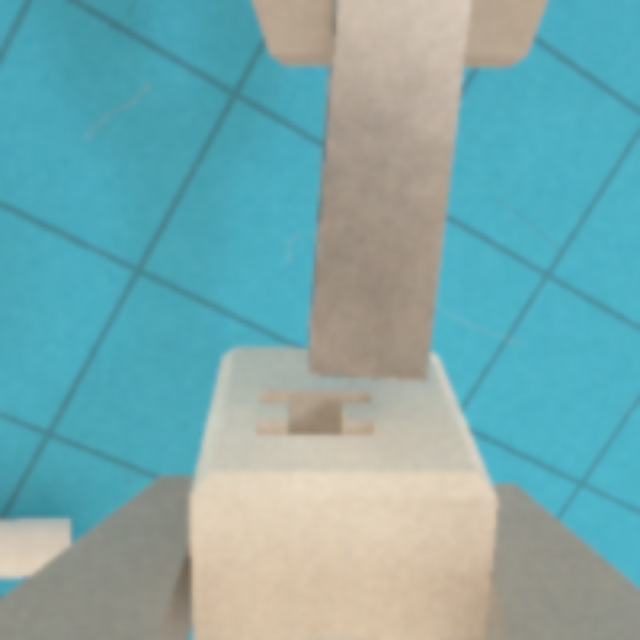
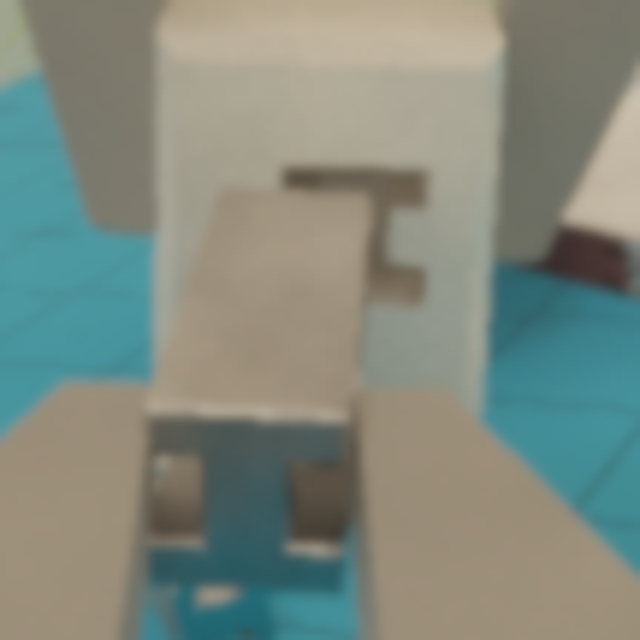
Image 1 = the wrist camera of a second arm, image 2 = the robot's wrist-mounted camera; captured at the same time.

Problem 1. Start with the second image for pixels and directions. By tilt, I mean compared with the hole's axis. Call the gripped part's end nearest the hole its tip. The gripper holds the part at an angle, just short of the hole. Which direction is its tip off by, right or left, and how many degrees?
Right, 3 degrees
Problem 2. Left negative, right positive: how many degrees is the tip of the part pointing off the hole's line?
3°
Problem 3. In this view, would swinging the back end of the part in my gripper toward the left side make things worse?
Yes
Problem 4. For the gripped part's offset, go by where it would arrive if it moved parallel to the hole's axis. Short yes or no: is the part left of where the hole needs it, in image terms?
Yes
